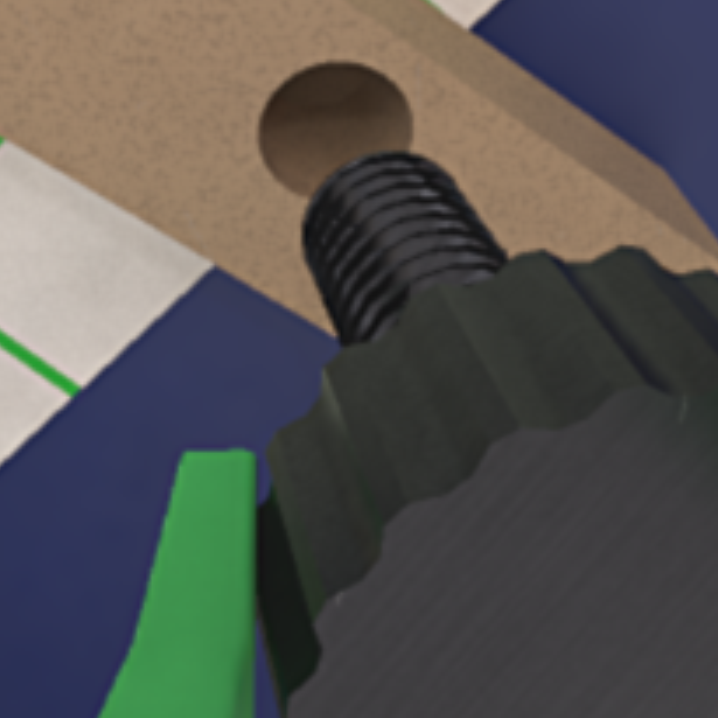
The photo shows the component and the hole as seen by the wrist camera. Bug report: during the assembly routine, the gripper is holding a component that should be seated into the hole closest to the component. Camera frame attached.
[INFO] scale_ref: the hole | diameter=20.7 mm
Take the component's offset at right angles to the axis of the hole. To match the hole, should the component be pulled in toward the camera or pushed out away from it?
Pulled in
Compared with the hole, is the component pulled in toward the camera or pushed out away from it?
Pushed out
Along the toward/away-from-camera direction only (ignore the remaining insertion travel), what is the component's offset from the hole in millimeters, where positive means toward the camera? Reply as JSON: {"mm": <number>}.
{"mm": -1}
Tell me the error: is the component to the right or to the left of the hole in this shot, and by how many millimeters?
To the right, 3 millimeters
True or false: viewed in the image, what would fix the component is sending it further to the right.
False
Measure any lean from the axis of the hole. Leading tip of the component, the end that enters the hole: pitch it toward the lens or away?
Away
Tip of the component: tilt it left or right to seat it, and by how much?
Right by 8.0°
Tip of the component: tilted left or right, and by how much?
Left by 8.0°
